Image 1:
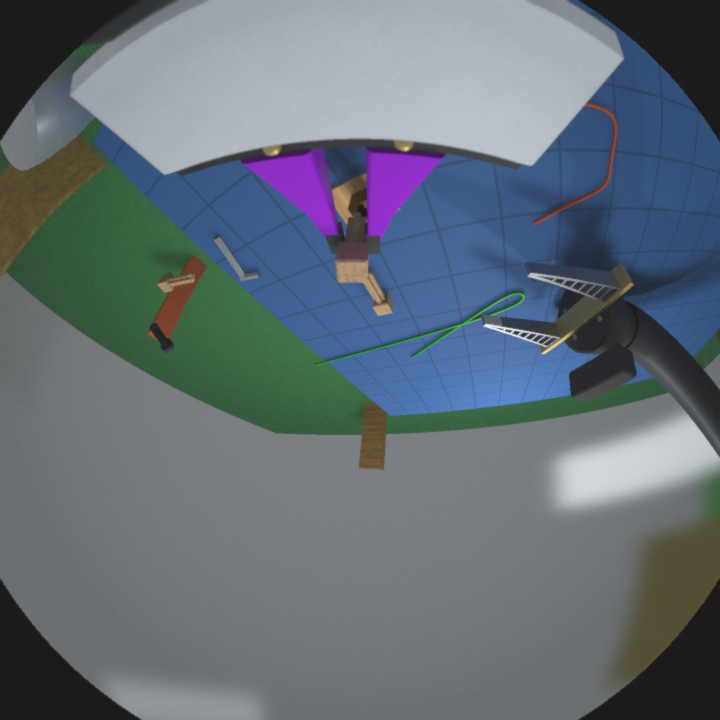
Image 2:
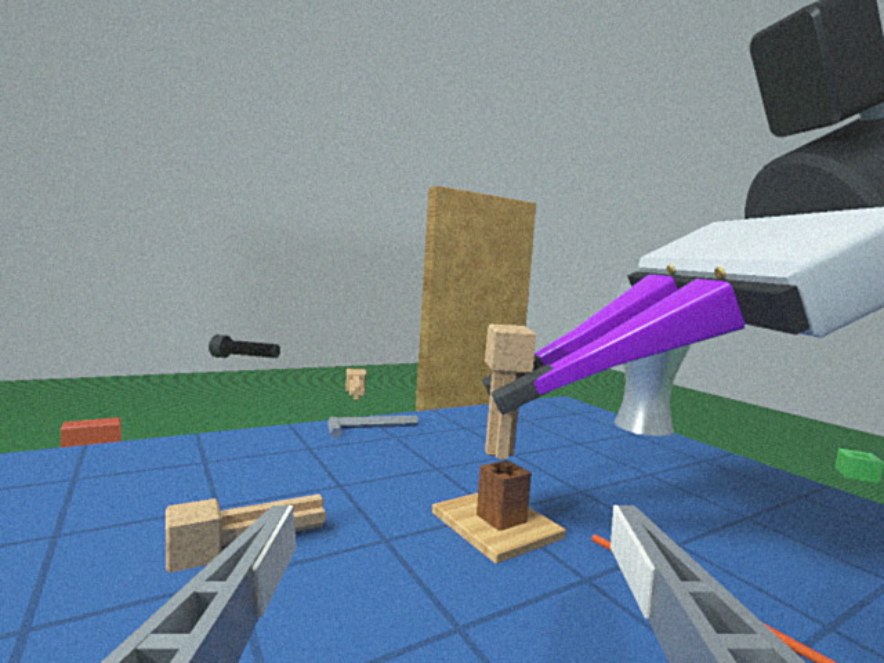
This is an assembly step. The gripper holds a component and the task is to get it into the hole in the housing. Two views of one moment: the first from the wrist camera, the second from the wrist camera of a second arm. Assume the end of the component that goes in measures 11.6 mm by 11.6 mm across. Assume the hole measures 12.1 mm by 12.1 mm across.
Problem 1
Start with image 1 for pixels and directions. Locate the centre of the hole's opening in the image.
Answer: (363, 212)

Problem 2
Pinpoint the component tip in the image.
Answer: (357, 219)

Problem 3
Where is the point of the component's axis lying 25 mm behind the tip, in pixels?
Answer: (355, 240)

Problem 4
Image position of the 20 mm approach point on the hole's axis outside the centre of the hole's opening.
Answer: (360, 228)

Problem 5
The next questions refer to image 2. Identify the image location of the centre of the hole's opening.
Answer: (505, 469)

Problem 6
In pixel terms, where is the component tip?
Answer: (499, 454)

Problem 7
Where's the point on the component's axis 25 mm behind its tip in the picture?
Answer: (504, 397)

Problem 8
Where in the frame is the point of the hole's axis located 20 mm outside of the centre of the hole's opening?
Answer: (509, 422)

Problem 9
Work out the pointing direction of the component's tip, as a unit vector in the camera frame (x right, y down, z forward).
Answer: [-0.08, 0.98, 0.16]

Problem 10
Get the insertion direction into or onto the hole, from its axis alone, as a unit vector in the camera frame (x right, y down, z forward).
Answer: [-0.07, 0.99, 0.12]

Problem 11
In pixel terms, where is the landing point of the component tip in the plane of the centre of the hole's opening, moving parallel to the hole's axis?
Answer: (498, 465)

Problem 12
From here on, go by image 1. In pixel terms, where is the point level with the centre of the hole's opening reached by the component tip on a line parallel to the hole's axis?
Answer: (358, 215)

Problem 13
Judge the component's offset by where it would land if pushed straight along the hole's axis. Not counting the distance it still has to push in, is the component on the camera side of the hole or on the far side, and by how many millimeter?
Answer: On the far side, 2.8 mm.

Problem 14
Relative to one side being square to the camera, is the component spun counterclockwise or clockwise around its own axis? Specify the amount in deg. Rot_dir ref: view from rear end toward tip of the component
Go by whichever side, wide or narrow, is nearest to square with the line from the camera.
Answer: 5.9° counterclockwise

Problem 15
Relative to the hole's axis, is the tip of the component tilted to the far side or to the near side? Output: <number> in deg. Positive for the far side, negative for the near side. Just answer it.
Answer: 0.6

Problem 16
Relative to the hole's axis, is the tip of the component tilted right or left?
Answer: Left

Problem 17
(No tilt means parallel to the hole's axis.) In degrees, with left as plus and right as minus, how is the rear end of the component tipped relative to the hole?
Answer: -2.3°

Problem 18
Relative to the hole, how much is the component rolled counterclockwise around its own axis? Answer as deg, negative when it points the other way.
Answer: -28.3

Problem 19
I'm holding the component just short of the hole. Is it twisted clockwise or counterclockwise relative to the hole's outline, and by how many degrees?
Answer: Clockwise, 28.3 degrees.

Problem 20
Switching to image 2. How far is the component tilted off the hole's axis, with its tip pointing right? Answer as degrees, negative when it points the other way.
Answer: -0.8

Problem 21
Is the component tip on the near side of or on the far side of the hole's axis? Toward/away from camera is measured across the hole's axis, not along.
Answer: Far side

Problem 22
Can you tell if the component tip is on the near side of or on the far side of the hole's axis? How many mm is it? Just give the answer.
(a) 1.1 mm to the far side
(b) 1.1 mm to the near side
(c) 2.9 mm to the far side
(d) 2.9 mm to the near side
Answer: c
